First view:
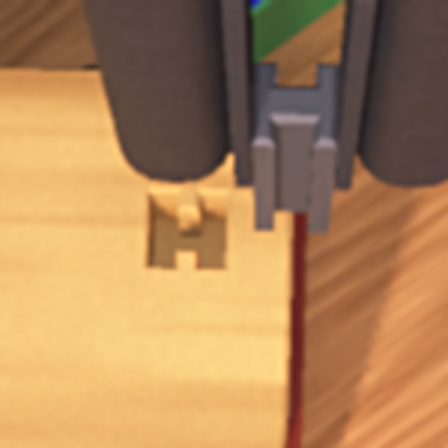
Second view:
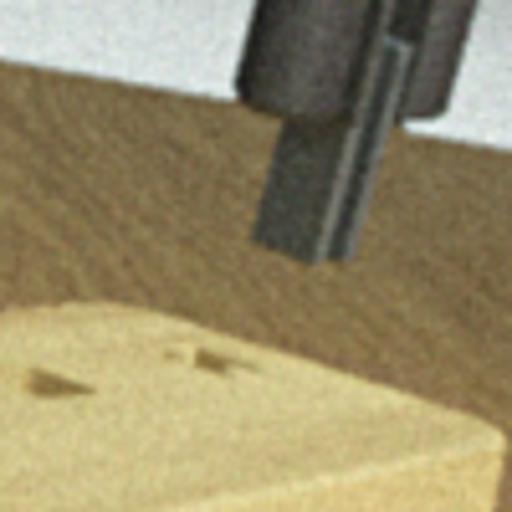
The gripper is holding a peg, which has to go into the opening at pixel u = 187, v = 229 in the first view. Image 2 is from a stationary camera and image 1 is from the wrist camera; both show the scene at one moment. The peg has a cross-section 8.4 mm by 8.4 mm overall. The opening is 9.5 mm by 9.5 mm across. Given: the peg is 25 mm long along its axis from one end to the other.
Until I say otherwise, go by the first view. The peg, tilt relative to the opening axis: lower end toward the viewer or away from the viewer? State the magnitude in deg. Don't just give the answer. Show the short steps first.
If it were straight, the peg would be seen about 26° from end-on
It's seen about 21° from end-on
Its tail end leans 26 - 21 = 5° toward the viewer, so its lower end points away from the viewer
So: away, 5°

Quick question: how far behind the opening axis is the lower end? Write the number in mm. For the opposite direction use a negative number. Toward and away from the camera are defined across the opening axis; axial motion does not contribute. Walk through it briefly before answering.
The first view: lower end at (292, 197), opening at (187, 229)
The second view: lower end at (300, 254), opening at (209, 358)
Let g be the gap along the axis, d the offset away from the first view's camera, and s the offset to the right in the first view
s ≈ 12.4 mm
In the first view it looks 2.1 mm out along the axis: 0.42 g + 0.91 d - 0.07 s = 2.1
In the second view it looks 12.5 mm out along the axis: 0.98 g + 0.1 d + 0.18 s = 12.5
Solving: g = 10.6 mm, d = -1.7 mm
So: -1.7

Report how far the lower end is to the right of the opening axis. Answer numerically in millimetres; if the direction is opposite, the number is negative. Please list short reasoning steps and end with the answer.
Lower end at (292, 197), opening at (187, 229)
Gap along the axis ≈ 10.7 mm
Pushed straight in, it lands at (290, 237)
Its miss has a component of 102.5 px to the right
Scale that way ≈ 8.25 px/mm
Offset = 102.5 / 8.25 = 12.4 mm
So: 12.4

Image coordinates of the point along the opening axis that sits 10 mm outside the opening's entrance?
(183, 191)

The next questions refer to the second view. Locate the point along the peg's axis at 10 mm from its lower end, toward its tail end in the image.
(325, 164)

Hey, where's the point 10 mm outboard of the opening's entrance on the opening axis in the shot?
(229, 263)

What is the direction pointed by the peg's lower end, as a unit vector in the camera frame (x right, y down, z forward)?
[-0.26, 0.96, 0.02]

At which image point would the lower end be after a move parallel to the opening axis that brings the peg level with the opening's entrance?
(280, 352)
